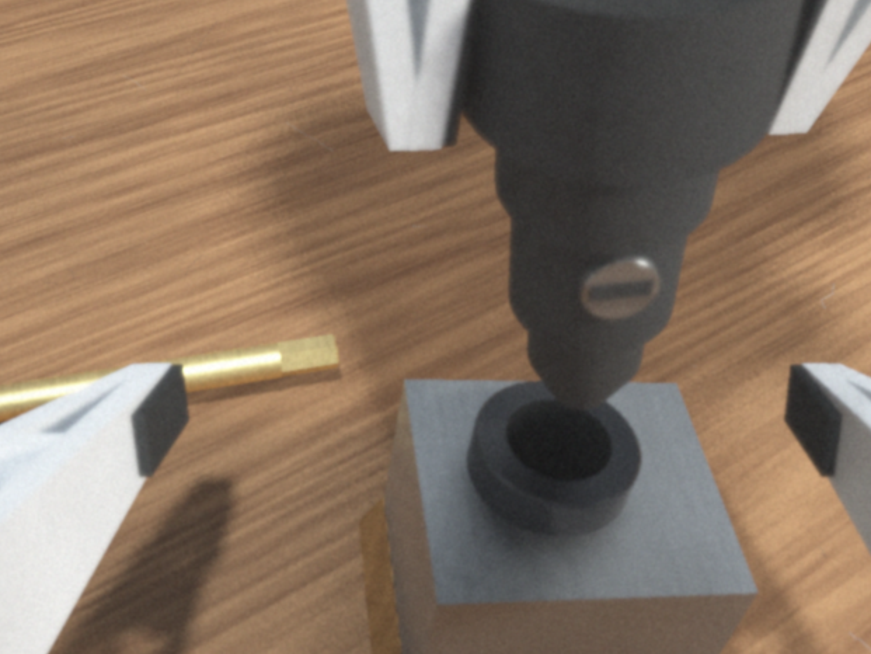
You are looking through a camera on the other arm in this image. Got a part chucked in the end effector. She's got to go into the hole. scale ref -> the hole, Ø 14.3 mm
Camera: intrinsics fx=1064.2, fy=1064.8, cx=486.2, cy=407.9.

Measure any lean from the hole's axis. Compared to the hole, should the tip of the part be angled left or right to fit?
Left.
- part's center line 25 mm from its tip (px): [597, 236]
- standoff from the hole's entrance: 8 mm
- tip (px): [580, 388]
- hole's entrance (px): [559, 439]

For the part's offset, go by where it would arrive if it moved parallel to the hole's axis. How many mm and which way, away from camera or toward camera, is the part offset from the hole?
2 mm away from the camera.

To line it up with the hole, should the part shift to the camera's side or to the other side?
the camera's side
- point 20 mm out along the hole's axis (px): [597, 325]
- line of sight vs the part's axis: 41.7°
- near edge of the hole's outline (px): [546, 477]
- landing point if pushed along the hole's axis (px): [566, 429]
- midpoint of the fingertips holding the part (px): [598, 120]

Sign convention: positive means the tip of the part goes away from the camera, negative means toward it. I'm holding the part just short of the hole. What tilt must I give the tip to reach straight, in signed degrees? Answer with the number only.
-6.7

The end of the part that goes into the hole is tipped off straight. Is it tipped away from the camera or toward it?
away
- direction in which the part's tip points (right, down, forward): [-0.01, 0.65, 0.76]
